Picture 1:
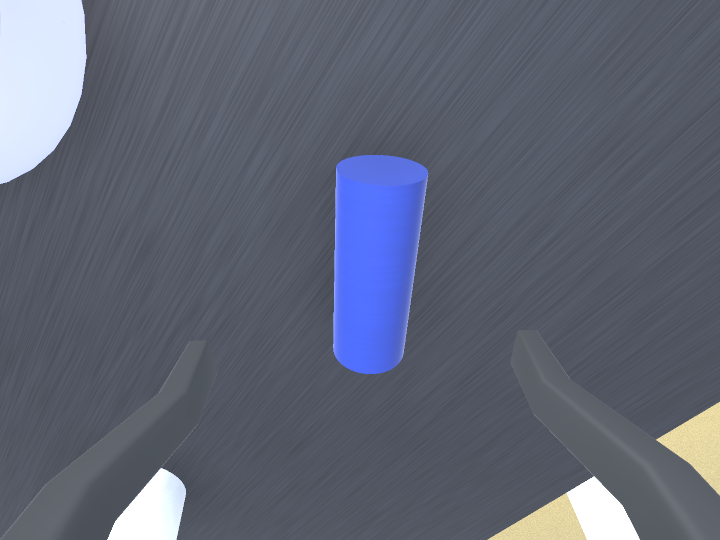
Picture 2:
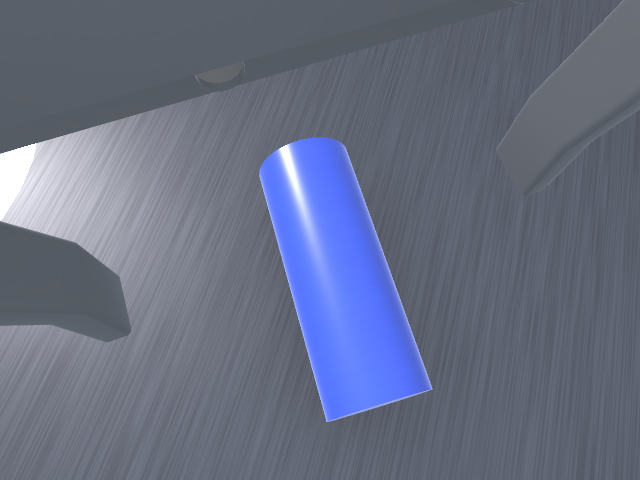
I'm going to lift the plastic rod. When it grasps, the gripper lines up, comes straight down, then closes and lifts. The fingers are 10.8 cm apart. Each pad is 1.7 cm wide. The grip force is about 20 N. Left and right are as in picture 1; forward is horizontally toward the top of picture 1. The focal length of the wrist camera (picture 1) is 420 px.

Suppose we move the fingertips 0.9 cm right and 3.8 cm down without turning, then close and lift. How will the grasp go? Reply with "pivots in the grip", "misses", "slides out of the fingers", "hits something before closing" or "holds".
slides out of the fingers

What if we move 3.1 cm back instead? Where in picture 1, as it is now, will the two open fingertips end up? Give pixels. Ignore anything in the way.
(228, 414) and (498, 406)

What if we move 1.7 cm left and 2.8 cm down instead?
(189, 310) and (450, 302)

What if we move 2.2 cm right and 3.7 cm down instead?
(288, 297) and (537, 289)

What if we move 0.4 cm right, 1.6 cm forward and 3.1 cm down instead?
(238, 272) and (506, 263)

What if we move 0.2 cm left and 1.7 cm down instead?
(221, 327) and (495, 318)

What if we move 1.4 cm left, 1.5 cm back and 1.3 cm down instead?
(194, 361) and (460, 353)
